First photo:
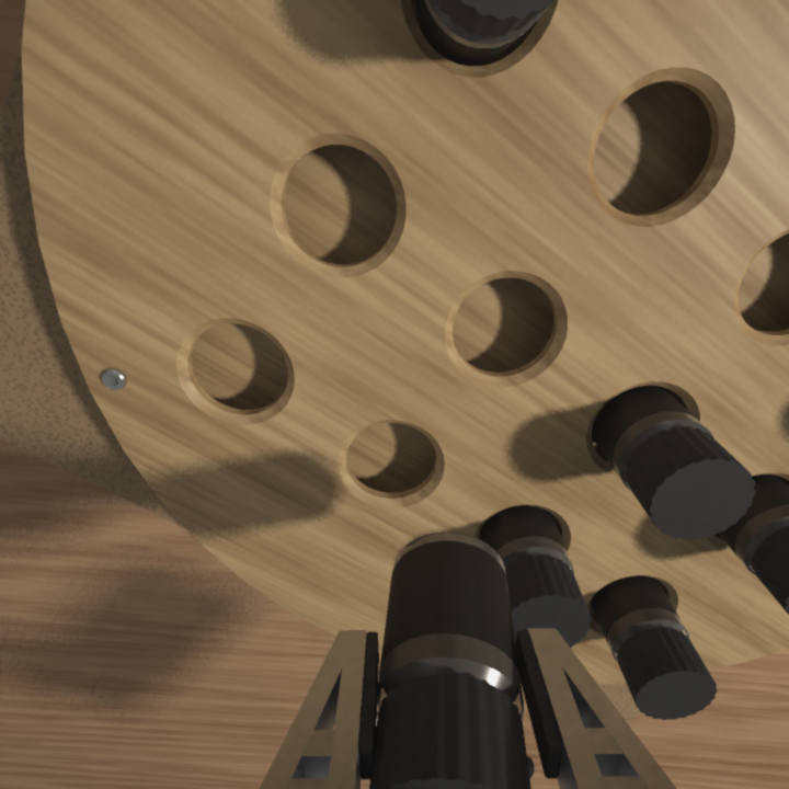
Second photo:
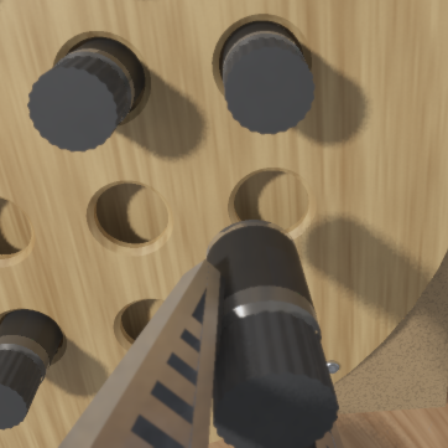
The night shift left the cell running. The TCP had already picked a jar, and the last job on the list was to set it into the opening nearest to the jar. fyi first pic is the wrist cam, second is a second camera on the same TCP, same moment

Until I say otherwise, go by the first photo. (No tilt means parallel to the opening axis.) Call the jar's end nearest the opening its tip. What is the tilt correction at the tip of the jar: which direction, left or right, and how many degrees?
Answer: Left, 5°
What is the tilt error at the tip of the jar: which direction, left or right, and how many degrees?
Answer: Right, 5°
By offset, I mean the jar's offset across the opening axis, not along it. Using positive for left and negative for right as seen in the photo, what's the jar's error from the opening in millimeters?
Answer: -11.3 mm
